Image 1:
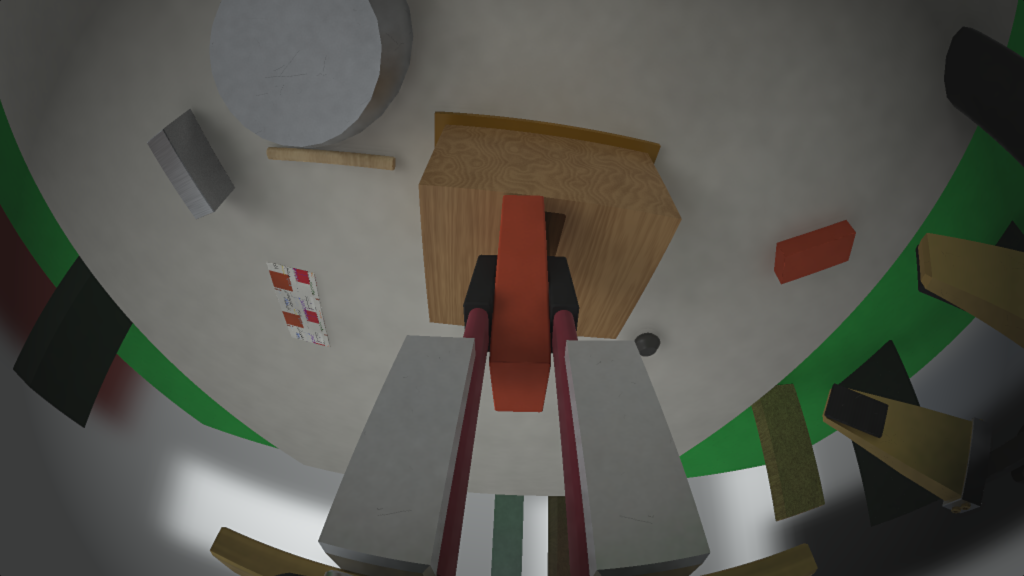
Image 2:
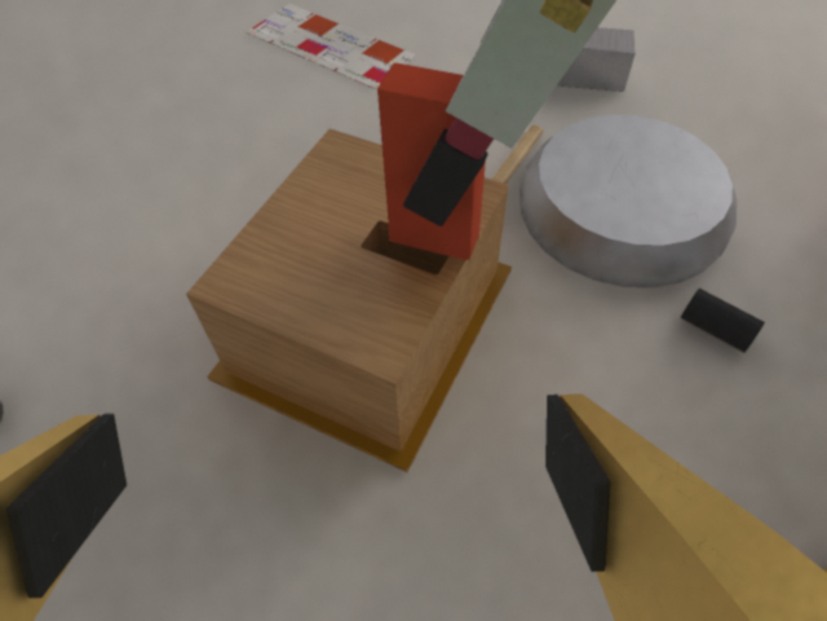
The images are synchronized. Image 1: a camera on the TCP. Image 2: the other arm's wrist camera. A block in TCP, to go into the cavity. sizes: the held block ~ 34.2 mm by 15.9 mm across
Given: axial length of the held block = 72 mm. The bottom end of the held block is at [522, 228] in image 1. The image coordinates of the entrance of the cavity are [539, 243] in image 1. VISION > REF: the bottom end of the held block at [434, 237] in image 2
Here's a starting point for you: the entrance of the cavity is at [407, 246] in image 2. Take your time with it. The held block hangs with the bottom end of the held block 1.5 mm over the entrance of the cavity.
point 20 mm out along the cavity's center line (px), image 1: [539, 277]
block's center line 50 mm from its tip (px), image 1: [520, 328]
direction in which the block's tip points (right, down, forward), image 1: [0.03, -0.76, 0.65]
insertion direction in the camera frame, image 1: [0.03, -0.75, 0.66]
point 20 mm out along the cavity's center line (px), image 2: [405, 212]
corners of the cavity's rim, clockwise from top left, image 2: [378, 219], [454, 246], [437, 276], [359, 247]
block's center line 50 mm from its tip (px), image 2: [434, 139]
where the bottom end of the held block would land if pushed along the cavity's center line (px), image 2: [434, 239]
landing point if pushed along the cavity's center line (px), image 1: [522, 226]
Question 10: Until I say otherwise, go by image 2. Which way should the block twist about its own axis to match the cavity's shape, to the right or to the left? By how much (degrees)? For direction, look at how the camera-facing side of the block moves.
left, 7 deg
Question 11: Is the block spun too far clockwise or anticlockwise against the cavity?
anticlockwise
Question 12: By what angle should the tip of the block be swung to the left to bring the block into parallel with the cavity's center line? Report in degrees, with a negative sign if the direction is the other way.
+1
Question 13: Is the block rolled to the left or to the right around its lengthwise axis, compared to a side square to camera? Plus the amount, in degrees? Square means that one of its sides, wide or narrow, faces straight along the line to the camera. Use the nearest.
left, 18 deg
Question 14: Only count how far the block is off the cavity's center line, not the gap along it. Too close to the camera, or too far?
Too far.
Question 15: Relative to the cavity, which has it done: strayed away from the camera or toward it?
away
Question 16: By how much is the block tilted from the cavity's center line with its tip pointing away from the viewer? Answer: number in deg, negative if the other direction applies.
0
